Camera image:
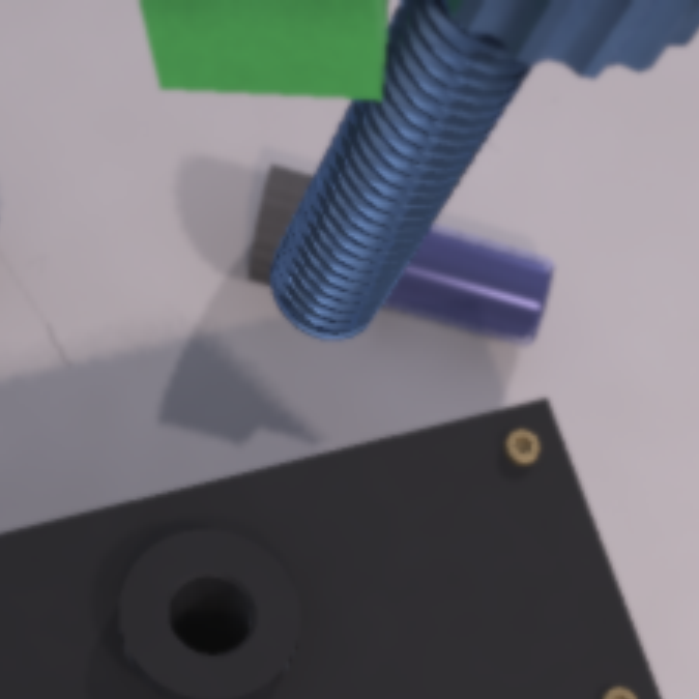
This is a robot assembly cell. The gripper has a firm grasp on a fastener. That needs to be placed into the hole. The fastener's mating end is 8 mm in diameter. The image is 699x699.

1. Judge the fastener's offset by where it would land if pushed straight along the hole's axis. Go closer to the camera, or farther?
Closer.
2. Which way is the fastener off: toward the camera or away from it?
Away from the camera, 1.1 mm.
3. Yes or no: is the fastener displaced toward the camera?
No
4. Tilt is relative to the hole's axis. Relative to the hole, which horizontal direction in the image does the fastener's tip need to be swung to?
Right
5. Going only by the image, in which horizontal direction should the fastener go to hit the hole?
Leftward
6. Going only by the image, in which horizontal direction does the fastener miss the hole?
Rightward
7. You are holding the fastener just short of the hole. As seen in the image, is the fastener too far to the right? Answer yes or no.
Yes
